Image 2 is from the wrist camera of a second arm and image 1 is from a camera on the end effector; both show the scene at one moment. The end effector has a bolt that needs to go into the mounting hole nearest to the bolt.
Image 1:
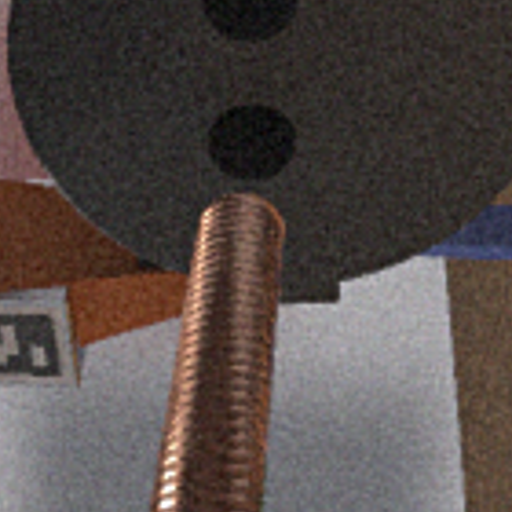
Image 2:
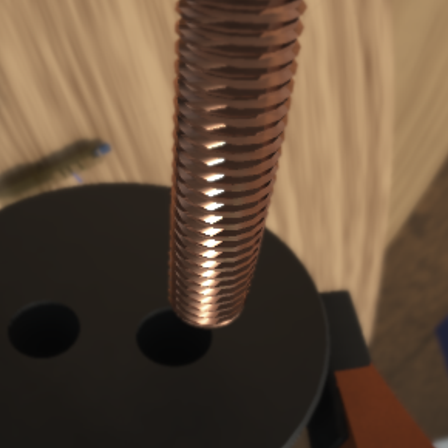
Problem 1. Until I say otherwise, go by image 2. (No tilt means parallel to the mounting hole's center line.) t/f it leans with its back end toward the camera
true
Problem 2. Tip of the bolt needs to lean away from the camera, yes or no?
No
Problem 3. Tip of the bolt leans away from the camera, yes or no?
Yes
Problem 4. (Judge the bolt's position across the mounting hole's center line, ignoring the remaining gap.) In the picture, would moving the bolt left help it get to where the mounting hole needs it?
Yes
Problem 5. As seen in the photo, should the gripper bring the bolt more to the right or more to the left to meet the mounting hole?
It should bring it more to the left.
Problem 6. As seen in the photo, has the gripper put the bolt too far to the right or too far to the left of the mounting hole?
It has put it too far to the right.
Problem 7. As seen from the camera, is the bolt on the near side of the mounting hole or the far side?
near
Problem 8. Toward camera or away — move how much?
1.5 mm away from the camera.
